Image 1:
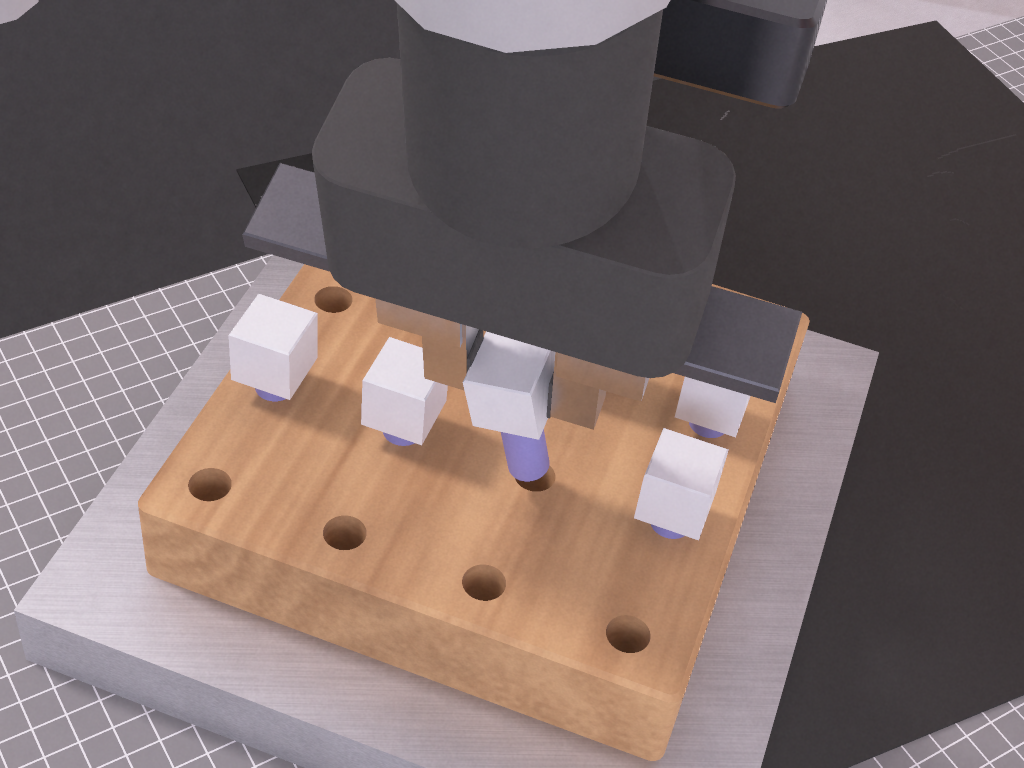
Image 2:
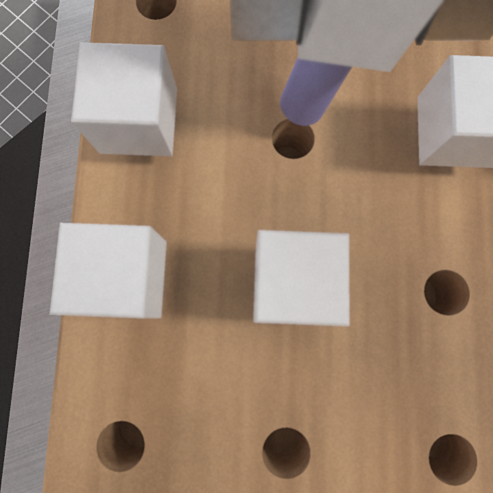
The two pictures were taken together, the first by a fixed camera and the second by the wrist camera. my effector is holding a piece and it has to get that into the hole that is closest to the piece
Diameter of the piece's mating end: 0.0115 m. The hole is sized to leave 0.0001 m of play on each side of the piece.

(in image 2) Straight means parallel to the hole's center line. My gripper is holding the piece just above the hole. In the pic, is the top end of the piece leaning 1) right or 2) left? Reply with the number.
1
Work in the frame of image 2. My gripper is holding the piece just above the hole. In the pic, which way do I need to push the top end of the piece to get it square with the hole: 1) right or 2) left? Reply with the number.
2
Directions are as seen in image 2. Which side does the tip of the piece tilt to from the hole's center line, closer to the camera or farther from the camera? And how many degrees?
Closer, 10°
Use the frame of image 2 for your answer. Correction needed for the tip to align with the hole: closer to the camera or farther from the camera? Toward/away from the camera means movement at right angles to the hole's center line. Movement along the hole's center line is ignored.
Closer
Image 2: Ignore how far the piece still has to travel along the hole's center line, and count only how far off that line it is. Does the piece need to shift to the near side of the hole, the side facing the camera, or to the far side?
near
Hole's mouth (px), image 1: (534, 475)
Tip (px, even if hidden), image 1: (529, 467)
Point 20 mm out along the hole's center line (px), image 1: (542, 428)
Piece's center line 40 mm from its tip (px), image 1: (511, 376)
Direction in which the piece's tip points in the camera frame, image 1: [0.12, 0.63, 0.77]
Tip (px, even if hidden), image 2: (300, 109)
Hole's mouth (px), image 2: (293, 138)
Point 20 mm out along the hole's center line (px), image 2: (302, 102)
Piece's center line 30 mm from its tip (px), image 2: (346, 17)
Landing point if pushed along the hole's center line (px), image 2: (296, 123)
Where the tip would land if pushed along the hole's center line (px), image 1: (526, 485)
